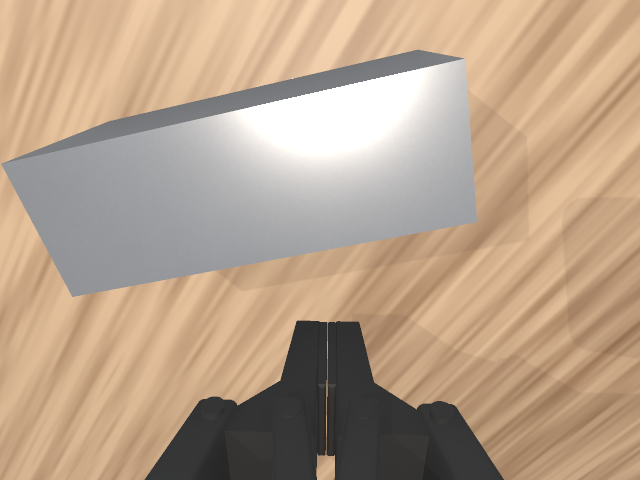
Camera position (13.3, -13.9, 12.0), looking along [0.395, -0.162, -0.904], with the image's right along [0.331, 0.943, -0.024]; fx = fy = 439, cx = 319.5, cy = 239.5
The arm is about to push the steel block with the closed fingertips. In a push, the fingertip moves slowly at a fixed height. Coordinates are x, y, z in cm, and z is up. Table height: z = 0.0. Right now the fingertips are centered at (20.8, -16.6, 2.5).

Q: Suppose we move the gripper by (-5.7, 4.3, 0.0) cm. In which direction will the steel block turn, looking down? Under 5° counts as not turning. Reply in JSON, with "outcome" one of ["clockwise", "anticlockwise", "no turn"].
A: {"outcome": "anticlockwise"}

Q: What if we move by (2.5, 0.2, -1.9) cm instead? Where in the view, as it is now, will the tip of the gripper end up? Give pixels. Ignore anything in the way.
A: (358, 373)

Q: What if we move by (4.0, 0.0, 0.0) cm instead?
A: (369, 452)

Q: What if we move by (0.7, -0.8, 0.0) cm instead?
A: (309, 380)
